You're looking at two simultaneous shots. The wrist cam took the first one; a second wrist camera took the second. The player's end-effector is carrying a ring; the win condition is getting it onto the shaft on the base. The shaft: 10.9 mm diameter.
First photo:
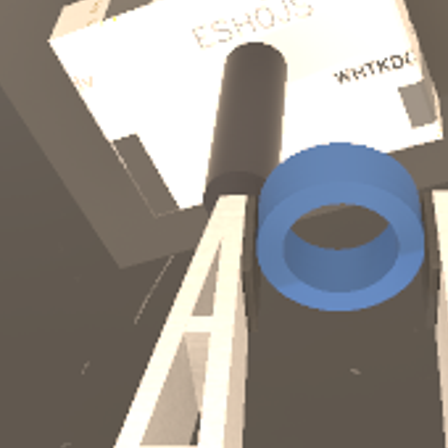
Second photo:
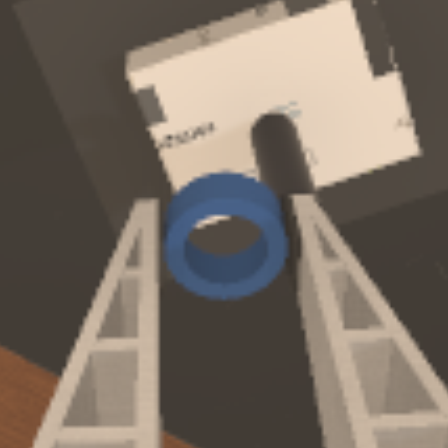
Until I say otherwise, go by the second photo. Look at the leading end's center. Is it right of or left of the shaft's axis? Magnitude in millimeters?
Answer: left, 14.0 mm
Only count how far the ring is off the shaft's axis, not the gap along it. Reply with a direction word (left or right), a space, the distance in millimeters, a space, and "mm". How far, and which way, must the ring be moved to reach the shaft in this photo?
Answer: right 14.0 mm
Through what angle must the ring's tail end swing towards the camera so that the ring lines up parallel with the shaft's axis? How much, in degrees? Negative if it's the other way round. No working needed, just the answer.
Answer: +2
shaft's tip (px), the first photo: [240, 200]
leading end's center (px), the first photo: [339, 207]
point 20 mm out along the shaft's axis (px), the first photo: [229, 297]
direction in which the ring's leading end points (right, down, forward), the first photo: [-0.01, -0.73, 0.69]
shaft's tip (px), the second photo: [295, 215]
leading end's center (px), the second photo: [223, 222]
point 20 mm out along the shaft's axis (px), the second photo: [310, 273]
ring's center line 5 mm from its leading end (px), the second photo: [225, 236]
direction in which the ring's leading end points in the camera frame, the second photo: [0.02, -0.52, 0.85]
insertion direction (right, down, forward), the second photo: [-0.01, -0.49, 0.87]
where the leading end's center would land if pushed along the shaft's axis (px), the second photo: [223, 217]
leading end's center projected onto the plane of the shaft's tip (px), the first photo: [339, 200]
